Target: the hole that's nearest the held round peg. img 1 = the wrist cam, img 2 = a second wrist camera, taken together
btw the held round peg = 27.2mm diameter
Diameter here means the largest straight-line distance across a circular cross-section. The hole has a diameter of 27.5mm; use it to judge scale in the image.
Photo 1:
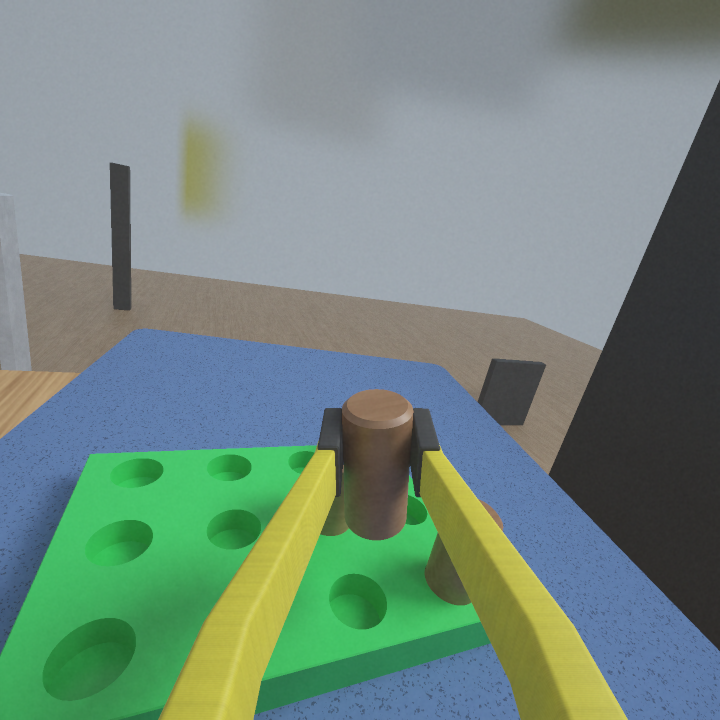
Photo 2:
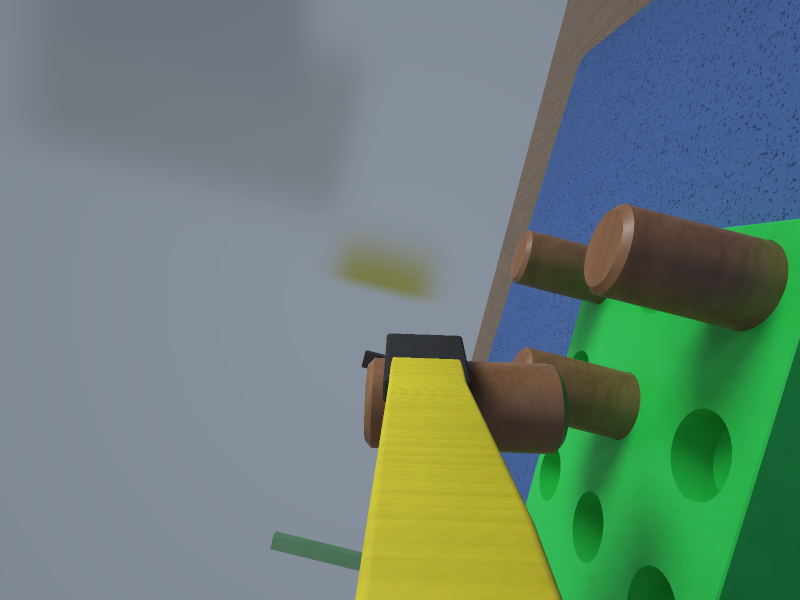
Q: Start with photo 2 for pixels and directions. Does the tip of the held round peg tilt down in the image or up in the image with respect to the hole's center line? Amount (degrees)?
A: Up, 12 degrees
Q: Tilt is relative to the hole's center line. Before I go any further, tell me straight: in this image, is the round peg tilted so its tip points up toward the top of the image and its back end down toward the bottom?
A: Yes
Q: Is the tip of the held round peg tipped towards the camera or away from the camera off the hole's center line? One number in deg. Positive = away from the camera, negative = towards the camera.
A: -2
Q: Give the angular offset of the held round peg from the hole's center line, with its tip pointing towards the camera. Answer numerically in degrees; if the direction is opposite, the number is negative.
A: 2
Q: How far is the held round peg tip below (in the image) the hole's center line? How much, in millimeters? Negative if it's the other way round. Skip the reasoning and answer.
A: -3.0
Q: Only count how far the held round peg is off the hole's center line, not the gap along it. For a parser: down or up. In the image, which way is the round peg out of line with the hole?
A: up
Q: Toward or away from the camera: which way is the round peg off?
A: Away from the camera
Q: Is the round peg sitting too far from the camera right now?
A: Yes
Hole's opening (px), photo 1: (358, 599)
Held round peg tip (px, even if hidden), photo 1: (375, 517)
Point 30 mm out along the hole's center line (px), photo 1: (371, 550)
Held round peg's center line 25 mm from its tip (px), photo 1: (376, 473)
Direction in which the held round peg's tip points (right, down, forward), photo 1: [0.00, 0.91, 0.41]
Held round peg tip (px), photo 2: (555, 408)
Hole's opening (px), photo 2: (698, 454)
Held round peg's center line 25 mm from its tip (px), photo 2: (475, 405)
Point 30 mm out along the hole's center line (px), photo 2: (601, 429)
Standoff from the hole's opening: 42.5 mm
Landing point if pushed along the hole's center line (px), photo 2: (688, 441)
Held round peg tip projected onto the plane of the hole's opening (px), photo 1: (357, 587)
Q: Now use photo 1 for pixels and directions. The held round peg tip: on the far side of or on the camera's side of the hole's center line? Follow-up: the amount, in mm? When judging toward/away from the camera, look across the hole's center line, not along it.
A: Far side, 6.0 mm
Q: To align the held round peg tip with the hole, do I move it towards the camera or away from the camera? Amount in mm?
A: Towards, 6.0 mm
